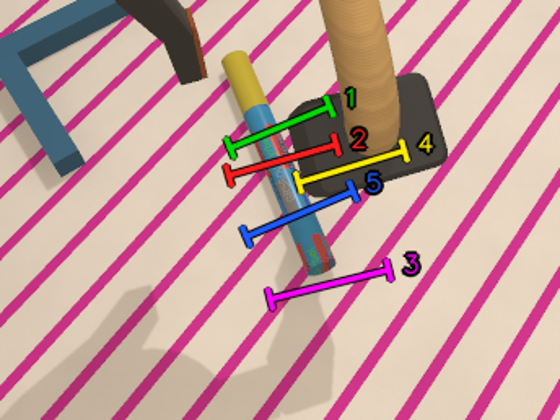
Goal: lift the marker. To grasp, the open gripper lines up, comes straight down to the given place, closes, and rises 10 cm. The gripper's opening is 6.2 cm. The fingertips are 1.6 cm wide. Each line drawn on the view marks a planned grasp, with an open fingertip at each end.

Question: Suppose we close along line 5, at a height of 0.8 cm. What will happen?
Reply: It's held firmly, and lifts cleanly.
